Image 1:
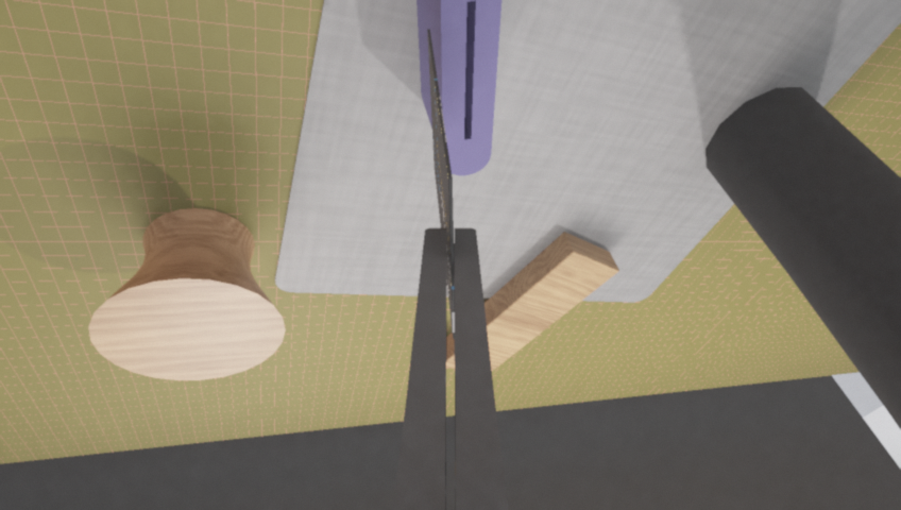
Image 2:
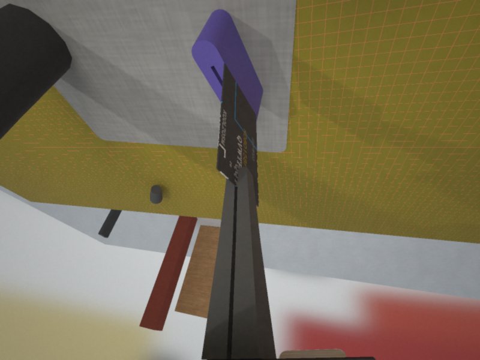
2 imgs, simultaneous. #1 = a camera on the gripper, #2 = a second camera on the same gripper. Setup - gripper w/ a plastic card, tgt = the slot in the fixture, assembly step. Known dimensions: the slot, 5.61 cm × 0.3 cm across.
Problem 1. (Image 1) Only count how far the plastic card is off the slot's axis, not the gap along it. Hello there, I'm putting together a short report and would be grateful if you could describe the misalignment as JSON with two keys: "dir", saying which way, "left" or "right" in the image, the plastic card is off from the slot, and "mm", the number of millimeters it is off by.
{"dir": "left", "mm": 16}

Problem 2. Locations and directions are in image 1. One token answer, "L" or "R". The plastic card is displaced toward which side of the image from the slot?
L

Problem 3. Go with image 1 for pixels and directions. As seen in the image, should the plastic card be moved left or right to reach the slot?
Right

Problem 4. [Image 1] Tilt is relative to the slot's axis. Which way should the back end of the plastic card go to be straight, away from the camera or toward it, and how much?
Away from the camera, 10 degrees.

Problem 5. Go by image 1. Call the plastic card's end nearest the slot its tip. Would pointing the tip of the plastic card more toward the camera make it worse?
No

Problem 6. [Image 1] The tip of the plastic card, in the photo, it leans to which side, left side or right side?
right

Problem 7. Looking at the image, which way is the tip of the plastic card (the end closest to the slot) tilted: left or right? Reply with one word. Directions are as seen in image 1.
right
